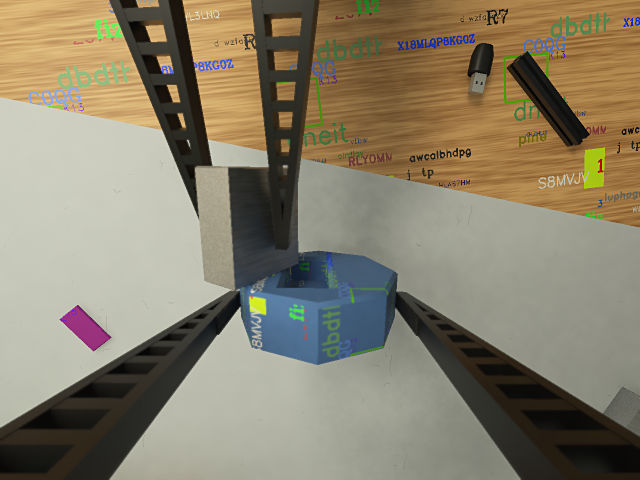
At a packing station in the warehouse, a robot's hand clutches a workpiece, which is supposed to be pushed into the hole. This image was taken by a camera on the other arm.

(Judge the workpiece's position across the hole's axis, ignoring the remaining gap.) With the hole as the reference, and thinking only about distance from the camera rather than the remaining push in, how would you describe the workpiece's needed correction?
Further from the camera
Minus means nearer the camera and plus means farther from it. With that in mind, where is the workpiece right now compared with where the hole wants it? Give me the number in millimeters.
-2.8 mm
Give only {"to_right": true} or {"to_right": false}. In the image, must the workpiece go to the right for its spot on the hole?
{"to_right": true}
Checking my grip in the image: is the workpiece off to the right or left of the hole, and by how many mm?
Left, 24.1 mm
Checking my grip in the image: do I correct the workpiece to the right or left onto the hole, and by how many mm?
Right, 24.1 mm
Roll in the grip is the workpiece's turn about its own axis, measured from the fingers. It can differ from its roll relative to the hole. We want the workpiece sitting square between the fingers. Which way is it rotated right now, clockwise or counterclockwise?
Right now it's rotated clockwise, by 25°.
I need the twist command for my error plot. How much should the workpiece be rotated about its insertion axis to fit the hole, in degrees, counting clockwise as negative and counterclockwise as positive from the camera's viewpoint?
33°
